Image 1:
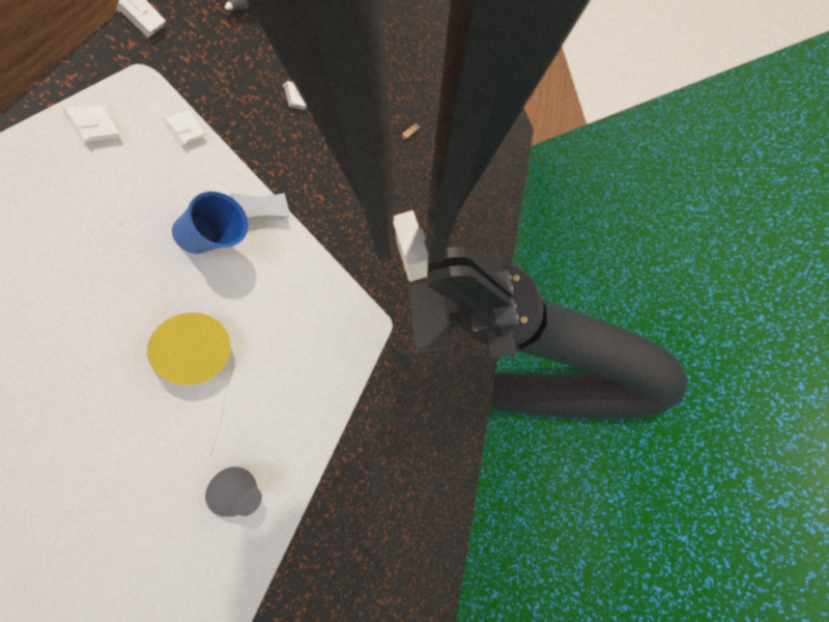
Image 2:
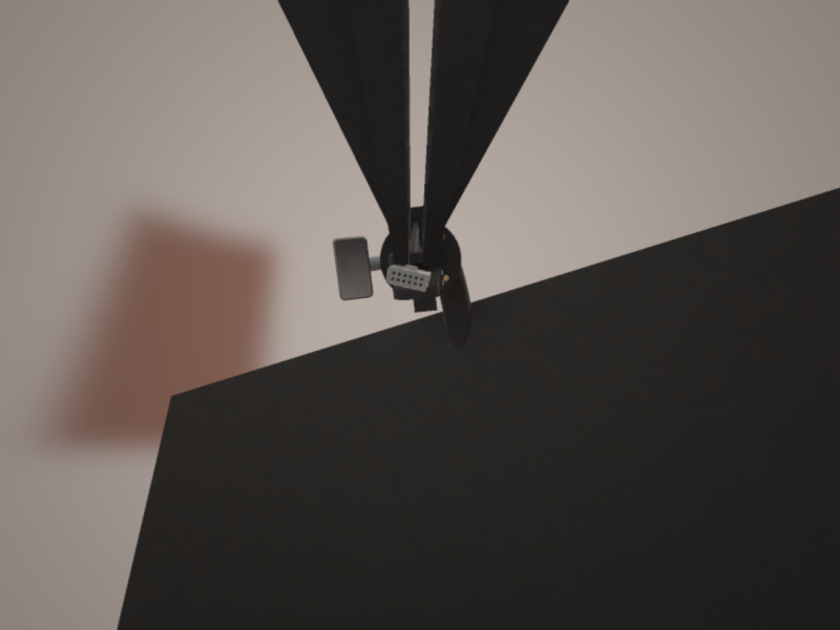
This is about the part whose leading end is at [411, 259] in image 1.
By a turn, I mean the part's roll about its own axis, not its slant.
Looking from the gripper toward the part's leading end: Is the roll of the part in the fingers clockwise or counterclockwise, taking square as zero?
Counterclockwise

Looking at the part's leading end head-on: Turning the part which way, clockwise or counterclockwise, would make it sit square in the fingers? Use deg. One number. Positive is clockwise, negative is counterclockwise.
-19

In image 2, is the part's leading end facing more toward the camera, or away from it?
Toward
